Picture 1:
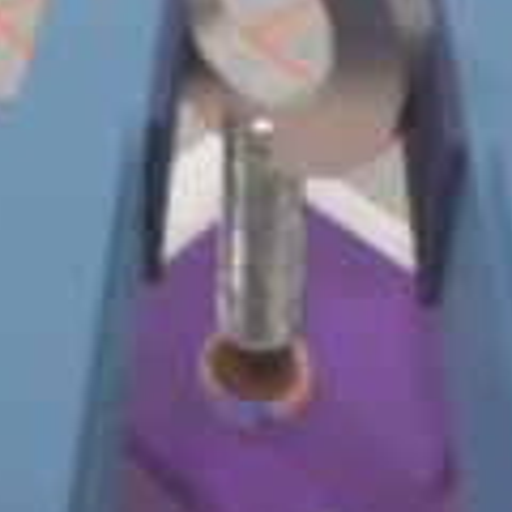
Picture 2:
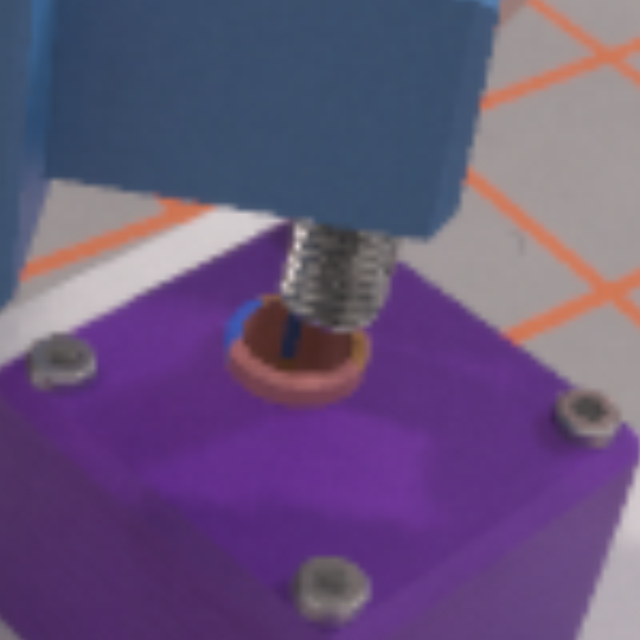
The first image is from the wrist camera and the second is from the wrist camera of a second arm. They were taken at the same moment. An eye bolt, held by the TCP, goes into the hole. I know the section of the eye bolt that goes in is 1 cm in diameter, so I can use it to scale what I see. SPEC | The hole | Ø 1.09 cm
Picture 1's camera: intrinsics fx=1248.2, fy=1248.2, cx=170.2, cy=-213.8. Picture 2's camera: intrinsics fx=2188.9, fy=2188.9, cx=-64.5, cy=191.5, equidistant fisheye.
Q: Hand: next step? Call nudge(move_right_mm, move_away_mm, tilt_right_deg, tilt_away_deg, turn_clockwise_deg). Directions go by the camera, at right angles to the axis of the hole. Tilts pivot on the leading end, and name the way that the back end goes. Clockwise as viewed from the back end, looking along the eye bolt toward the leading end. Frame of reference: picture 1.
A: nudge(0.2, -2.2, 2, -5, 0)
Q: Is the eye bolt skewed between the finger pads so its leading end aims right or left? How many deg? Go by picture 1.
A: right, 2 deg
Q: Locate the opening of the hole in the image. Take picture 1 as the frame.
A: (255, 364)
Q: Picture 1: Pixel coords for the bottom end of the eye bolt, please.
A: (257, 320)
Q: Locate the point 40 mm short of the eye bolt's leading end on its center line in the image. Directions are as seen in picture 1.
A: (267, 48)
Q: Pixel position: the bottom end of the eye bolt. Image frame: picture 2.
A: (329, 299)
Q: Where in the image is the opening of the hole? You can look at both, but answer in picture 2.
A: (298, 337)
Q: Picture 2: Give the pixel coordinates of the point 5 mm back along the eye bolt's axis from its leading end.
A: (342, 258)
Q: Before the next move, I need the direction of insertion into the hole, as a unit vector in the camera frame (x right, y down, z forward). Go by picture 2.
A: [-0.04, 0.79, 0.61]
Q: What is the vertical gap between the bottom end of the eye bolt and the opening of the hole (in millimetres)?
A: 5.2 mm
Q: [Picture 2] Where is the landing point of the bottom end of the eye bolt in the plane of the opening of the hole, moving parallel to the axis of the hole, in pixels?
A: (321, 341)
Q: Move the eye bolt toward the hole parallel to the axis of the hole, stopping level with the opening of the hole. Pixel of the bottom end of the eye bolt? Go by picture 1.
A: (255, 348)
